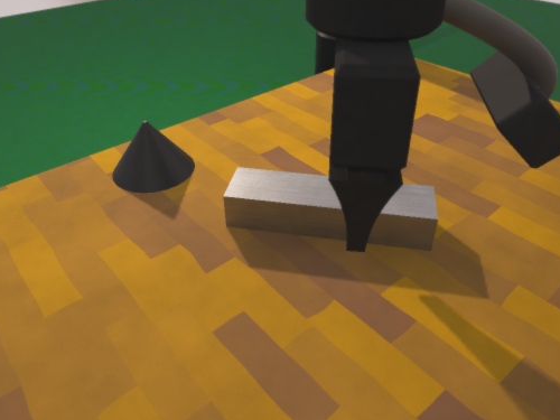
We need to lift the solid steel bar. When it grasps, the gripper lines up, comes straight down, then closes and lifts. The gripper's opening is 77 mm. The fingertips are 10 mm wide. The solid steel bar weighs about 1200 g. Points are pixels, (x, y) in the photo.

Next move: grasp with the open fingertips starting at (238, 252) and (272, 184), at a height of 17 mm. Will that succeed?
No.
